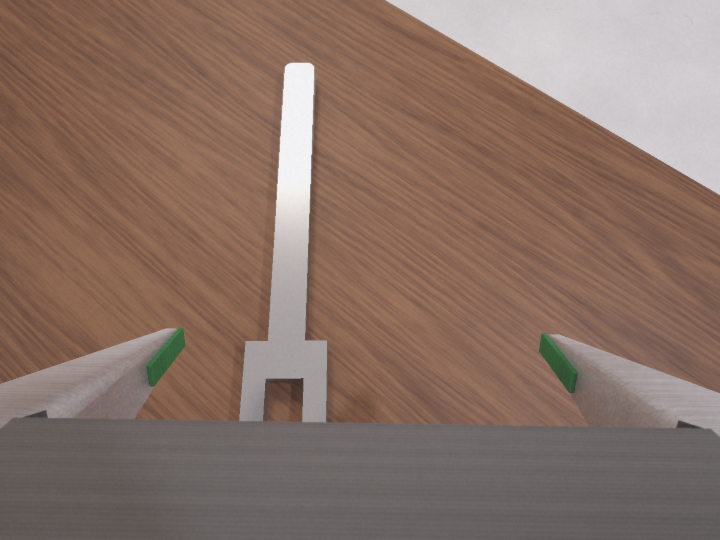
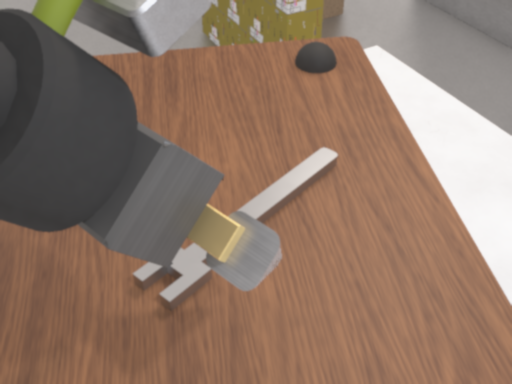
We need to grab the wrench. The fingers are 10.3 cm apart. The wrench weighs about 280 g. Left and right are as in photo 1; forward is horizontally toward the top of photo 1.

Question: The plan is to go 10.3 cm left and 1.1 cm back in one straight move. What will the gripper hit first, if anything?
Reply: Nothing
